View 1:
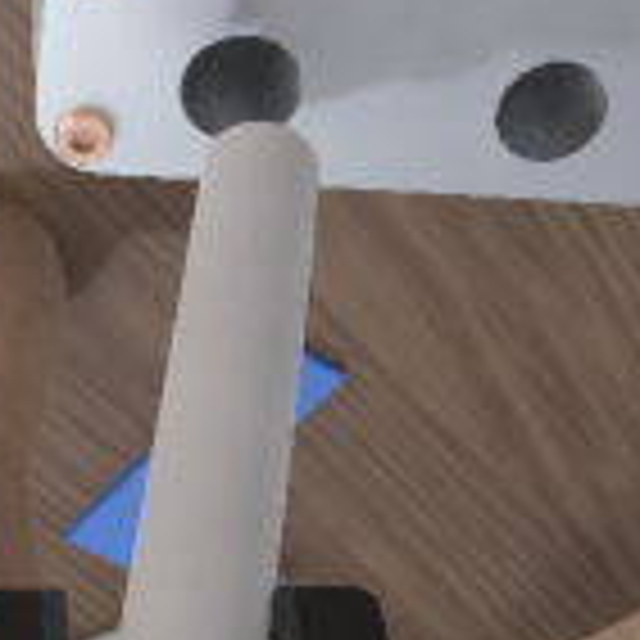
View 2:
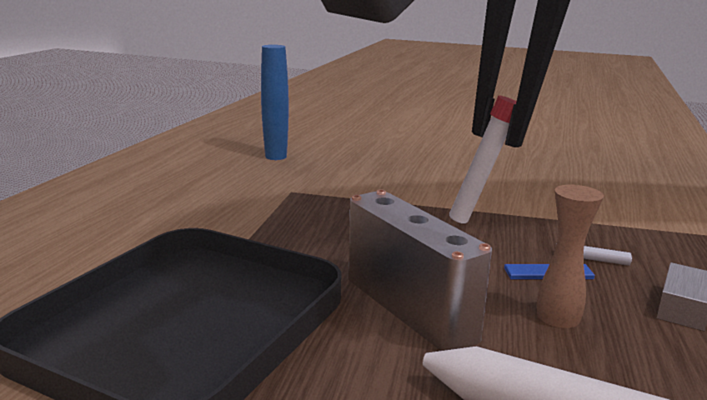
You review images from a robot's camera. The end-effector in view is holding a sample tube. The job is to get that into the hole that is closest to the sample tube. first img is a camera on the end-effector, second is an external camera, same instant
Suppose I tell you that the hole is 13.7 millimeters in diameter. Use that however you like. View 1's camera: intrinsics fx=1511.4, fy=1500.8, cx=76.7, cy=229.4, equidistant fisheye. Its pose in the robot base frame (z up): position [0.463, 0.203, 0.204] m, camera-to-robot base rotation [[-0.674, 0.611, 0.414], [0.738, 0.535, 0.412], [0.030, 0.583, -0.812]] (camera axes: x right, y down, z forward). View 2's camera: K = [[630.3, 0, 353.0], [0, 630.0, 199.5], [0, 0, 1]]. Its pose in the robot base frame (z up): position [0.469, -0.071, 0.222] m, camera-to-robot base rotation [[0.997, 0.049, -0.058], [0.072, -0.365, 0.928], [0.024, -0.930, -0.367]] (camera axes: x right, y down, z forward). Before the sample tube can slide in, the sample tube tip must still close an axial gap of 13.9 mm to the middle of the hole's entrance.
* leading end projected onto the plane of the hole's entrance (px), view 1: [246, 90]
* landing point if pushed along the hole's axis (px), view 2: [456, 239]
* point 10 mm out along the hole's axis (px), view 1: [252, 137]
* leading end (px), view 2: [458, 218]
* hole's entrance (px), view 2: [456, 240]
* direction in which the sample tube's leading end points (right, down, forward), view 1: [0.18, -0.74, 0.65]
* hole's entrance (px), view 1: [241, 89]
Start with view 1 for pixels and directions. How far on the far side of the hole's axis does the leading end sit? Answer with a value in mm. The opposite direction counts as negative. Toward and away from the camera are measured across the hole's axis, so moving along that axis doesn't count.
0
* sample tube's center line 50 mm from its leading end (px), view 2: [492, 142]
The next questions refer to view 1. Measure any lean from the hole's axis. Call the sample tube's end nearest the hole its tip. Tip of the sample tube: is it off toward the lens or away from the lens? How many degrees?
Toward the lens, 9°
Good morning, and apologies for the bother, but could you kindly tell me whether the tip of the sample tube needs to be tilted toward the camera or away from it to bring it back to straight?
Away
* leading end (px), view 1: [263, 158]
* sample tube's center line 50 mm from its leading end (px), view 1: [201, 589]
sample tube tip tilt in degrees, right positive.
15
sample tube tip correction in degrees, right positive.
-15
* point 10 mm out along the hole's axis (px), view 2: [457, 225]
